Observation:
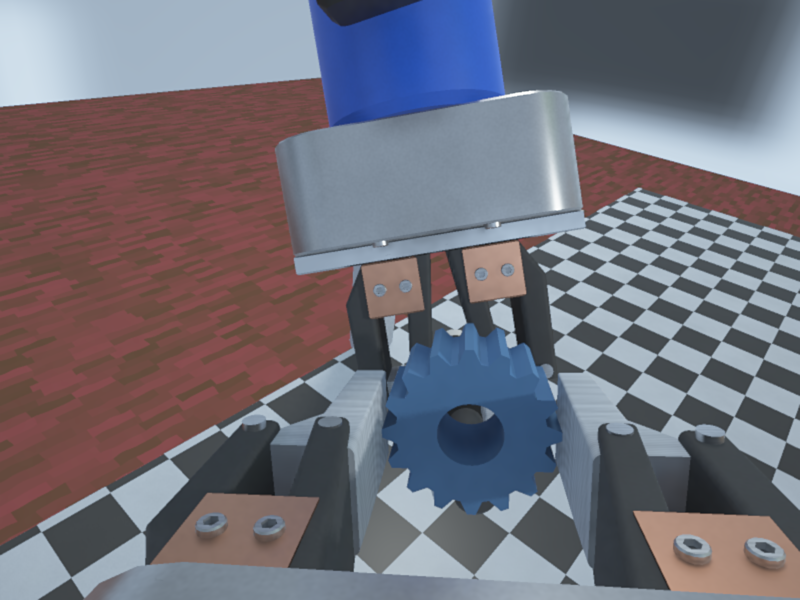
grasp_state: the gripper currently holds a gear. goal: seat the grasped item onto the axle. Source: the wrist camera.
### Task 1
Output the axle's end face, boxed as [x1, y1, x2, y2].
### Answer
[459, 483, 492, 512]

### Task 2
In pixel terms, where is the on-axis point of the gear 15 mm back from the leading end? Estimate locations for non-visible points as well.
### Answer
x=470, y=421

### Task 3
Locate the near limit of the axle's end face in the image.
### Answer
x=473, y=483

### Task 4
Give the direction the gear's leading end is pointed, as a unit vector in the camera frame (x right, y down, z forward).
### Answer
[0.12, -0.23, 0.97]

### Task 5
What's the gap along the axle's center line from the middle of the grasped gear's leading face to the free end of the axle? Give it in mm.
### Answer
3.4 mm

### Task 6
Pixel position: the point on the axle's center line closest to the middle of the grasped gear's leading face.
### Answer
x=477, y=505

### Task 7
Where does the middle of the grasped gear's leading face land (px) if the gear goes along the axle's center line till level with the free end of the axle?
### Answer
x=469, y=392

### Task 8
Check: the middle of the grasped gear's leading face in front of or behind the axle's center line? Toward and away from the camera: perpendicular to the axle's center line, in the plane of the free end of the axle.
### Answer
In front

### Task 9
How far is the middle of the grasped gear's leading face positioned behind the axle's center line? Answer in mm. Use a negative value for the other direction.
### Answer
-33.3
